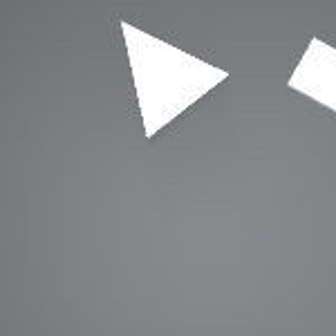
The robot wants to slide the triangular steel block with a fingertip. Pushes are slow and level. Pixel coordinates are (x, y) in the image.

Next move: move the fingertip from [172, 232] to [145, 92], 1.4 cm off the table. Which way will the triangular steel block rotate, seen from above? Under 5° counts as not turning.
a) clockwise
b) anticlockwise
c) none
a
